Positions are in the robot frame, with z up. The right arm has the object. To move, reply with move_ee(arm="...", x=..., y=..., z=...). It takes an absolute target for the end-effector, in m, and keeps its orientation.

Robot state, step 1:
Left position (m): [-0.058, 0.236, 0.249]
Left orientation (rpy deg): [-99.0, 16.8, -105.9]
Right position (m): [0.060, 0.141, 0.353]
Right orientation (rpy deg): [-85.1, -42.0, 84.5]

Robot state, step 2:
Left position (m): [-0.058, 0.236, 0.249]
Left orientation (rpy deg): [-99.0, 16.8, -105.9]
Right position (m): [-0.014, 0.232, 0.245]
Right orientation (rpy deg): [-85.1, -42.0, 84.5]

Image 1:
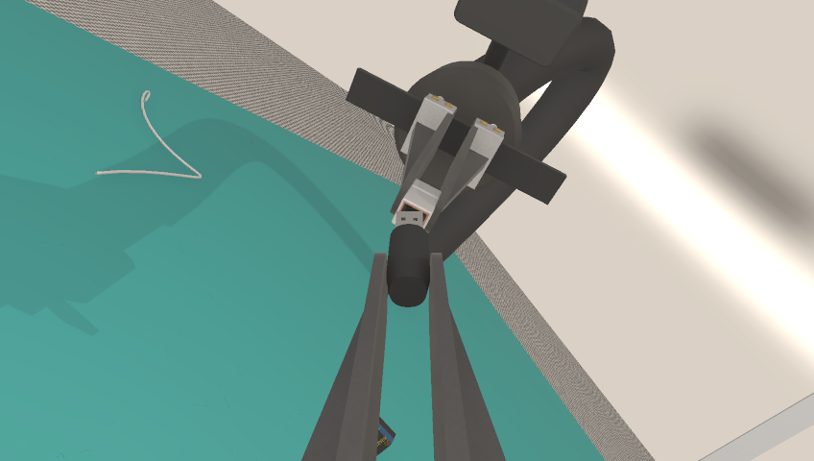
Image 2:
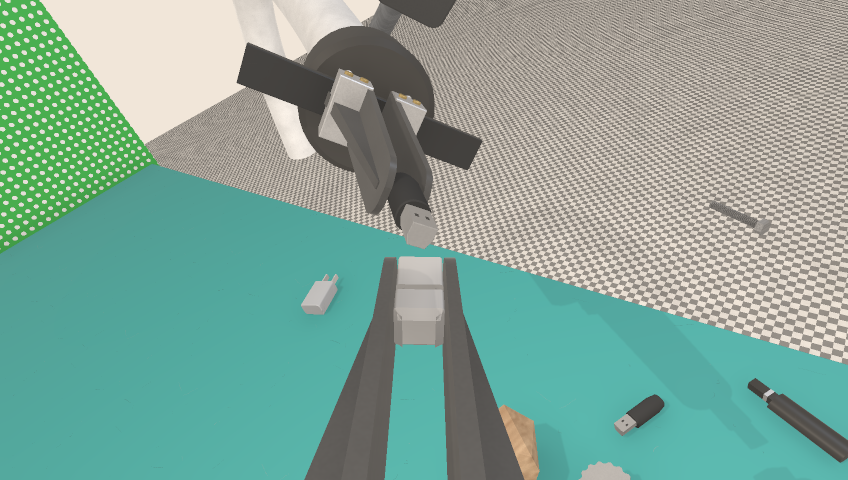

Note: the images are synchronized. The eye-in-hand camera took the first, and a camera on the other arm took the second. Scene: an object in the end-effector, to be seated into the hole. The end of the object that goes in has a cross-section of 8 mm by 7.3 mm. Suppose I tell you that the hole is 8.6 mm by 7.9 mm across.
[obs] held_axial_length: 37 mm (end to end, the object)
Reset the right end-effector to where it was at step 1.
move_ee(arm="right", x=0.060, y=0.141, z=0.353)

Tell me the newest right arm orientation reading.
[-85.1, -42.0, 84.5]
